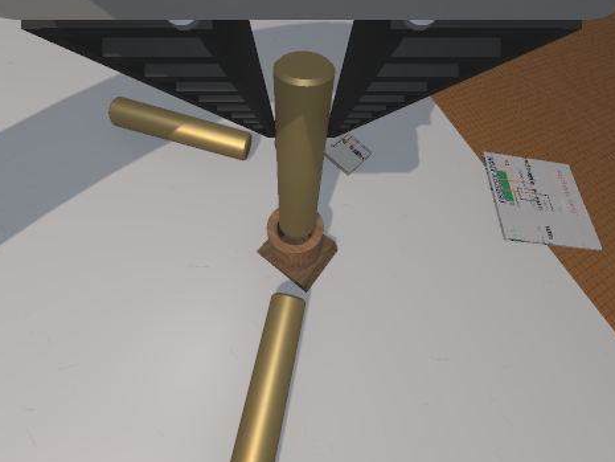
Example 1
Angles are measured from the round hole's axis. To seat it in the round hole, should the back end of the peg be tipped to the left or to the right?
left
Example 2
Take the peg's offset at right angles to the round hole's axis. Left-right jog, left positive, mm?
1.7 mm
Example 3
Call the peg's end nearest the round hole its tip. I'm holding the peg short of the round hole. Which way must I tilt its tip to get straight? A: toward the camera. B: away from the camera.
B
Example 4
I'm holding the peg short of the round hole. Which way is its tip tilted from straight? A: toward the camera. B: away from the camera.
A
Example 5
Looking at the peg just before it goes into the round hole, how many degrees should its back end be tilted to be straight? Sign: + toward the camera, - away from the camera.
+4°
